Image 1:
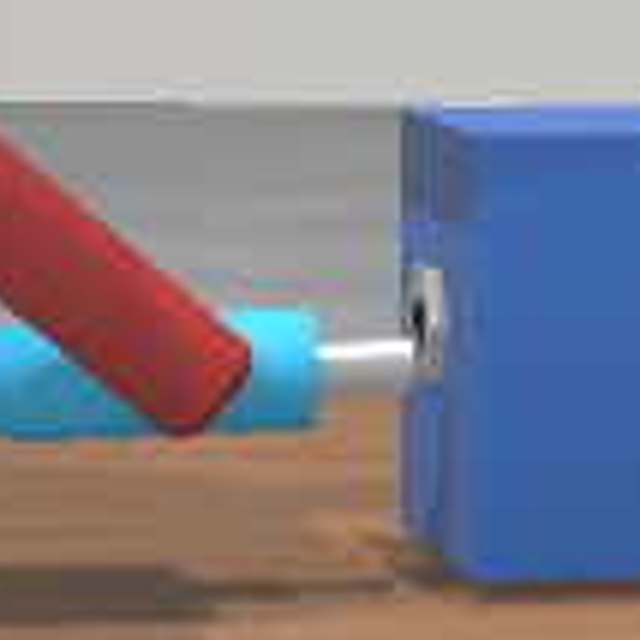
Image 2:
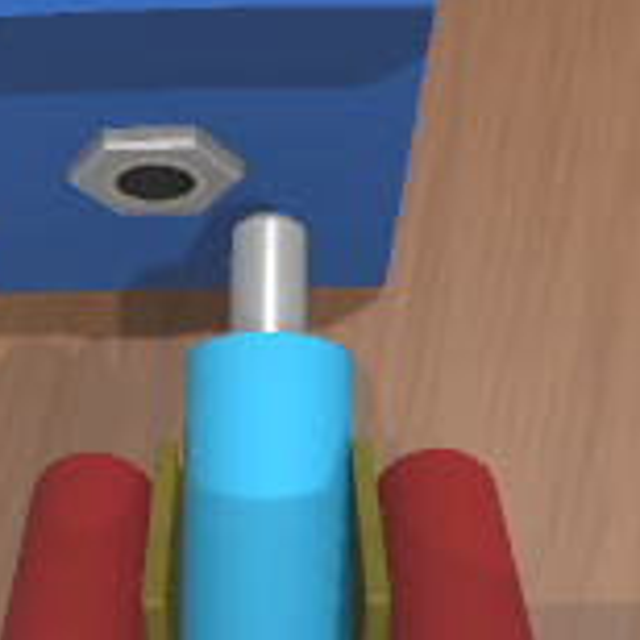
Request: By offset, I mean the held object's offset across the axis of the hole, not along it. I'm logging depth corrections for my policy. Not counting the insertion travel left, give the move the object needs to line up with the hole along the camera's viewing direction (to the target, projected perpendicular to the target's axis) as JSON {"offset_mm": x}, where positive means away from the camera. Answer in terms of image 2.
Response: {"offset_mm": -2.8}
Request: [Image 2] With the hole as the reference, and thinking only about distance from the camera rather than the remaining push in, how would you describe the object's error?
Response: Further from the camera than the target
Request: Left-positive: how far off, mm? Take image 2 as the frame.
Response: -8.5 mm
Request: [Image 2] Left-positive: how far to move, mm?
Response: 8.5 mm
